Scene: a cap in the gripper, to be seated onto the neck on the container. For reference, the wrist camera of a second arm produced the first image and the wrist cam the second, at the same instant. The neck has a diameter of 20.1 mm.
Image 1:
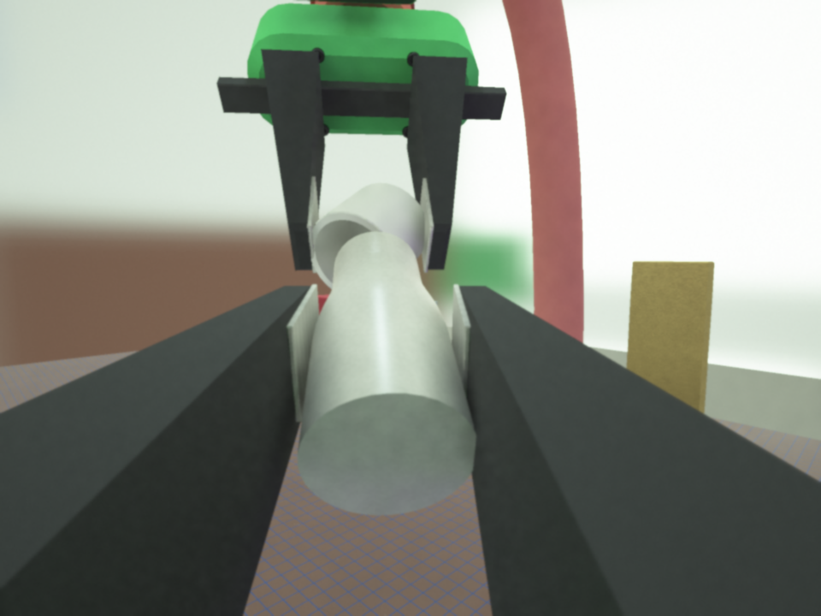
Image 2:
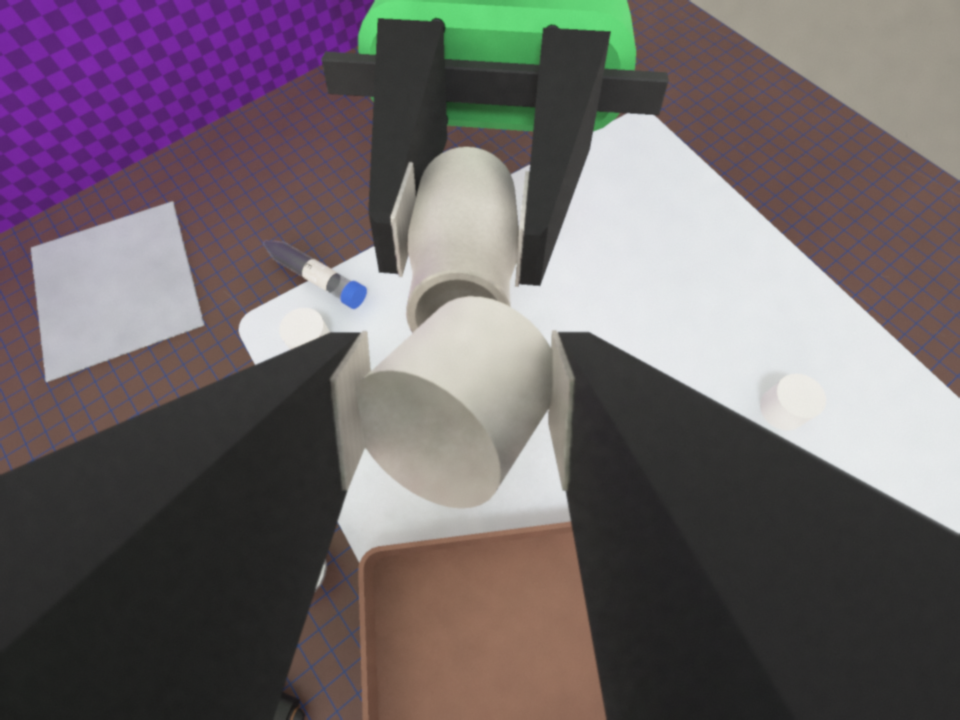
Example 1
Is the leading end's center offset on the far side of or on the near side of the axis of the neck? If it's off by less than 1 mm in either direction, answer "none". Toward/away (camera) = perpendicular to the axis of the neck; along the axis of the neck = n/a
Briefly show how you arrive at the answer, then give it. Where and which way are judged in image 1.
Image 1: leading end at [351, 259], neck at [376, 269]
Image 2: leading end at [490, 361], neck at [458, 317]
Let g be the gap along the axis, d the offset away from image 1's camera, and s the offset to the right in image 1
s ≈ -6.1 mm
In image 1 it looks 2.9 mm out along the axis: 0.48 g - 0.88 d - 0.05 s = 2.9
In image 2 it looks 7.4 mm out along the axis: 0.57 g + 0.82 d + 0.07 s = 7.4
Solving: g = 10.1 mm, d = 2.5 mm
So: Far side
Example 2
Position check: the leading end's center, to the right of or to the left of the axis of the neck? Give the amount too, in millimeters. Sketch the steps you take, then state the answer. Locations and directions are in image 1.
Leading end at [351, 259], neck at [376, 269]
Gap along the axis ≈ 10.2 mm
Pushed straight on, it lands at [351, 278]
Its miss has a component of 25.3 px left
Scale that way ≈ 4.13 px/mm
Offset = 25.3 / 4.13 = 6.1 mm
So: 6.1 mm left
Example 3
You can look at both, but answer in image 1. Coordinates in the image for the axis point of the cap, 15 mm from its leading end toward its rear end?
[375, 236]
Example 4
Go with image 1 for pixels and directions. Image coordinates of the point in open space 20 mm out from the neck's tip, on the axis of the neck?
[373, 234]
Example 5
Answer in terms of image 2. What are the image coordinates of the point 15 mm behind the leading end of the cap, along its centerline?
[448, 412]
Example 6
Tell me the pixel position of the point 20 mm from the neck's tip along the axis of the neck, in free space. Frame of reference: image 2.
[453, 387]
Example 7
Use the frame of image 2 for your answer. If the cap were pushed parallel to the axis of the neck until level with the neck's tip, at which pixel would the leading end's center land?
[490, 328]
